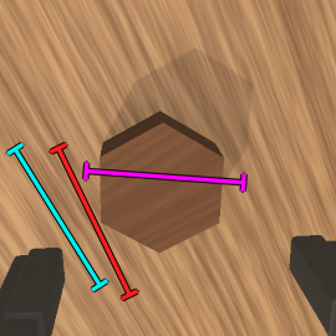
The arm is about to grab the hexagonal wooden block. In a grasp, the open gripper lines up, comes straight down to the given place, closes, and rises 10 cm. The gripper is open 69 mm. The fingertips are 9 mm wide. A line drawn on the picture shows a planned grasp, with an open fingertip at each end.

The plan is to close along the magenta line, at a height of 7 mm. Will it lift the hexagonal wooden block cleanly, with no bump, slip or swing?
Yes
